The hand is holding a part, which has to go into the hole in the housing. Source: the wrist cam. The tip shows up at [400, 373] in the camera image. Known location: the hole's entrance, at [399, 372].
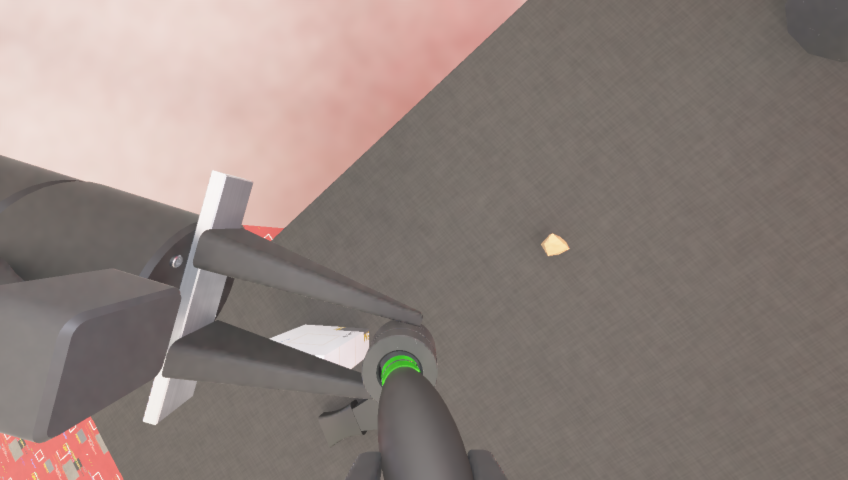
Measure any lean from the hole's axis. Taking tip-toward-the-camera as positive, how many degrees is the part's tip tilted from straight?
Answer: -4 degrees

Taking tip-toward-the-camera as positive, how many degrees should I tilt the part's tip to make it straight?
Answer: 4 degrees

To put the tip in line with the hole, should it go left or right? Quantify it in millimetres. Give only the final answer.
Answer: Left, 0.3 mm
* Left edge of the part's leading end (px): [382, 372]
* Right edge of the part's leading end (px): [417, 375]
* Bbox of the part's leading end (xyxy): [382, 355, 418, 391]
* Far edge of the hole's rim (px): [396, 393]
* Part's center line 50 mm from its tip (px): [424, 458]
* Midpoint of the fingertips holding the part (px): [424, 459]
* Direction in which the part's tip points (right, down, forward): [-0.18, -0.02, 0.98]
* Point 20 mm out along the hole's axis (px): [395, 399]
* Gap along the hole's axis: 1.4 mm
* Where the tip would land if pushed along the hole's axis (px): [400, 372]
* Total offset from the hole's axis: 0.5 mm
